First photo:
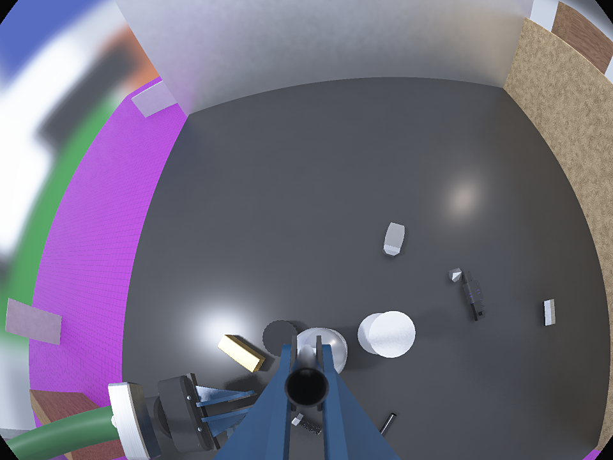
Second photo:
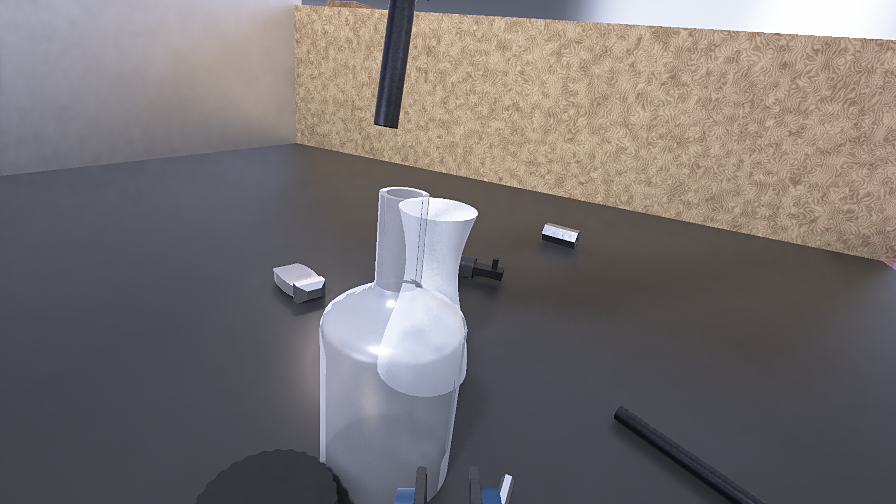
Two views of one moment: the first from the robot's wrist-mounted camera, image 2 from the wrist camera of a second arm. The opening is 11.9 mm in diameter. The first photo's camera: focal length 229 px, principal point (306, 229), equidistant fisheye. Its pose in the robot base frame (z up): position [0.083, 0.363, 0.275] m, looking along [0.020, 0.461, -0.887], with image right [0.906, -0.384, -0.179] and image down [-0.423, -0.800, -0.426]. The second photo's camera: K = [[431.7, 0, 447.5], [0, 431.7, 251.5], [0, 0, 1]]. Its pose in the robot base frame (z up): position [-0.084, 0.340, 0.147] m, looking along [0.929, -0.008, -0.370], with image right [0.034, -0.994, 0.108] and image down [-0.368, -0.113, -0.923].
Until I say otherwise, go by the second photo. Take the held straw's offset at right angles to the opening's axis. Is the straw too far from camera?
Yes

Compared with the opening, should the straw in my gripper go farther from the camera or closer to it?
It should go closer to the camera.

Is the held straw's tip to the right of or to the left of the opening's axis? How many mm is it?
left, 7.2 mm

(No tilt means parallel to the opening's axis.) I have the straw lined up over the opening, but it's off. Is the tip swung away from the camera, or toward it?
Toward the camera.

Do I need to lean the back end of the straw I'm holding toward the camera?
Yes.

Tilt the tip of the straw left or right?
Right

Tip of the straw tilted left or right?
Left

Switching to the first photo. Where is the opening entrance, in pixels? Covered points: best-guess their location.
(308, 361)

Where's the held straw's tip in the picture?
(306, 350)

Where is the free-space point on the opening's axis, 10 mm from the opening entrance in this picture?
(305, 363)

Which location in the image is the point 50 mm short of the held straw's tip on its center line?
(306, 358)

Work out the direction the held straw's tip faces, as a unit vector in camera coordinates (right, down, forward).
[0.00, 0.44, 0.90]

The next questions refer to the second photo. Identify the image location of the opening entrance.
(404, 193)

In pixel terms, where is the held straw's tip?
(385, 126)

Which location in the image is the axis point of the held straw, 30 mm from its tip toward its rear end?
(399, 23)

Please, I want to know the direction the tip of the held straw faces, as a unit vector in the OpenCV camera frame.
[-0.17, 0.96, 0.21]

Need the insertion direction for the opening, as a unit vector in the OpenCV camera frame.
[-0.11, 0.92, 0.37]

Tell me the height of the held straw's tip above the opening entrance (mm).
19.0 mm

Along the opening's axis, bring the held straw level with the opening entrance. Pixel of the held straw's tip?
(382, 186)

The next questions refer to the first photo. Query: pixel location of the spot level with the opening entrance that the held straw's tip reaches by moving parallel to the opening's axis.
(311, 348)
